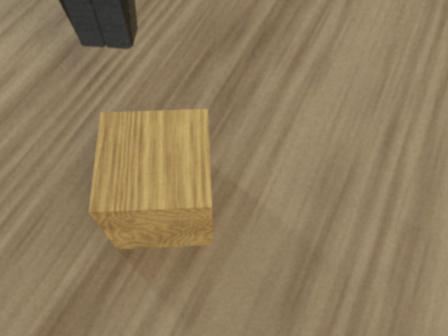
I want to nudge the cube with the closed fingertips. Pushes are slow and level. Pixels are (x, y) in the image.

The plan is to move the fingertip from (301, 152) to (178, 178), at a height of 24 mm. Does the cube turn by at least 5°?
No.
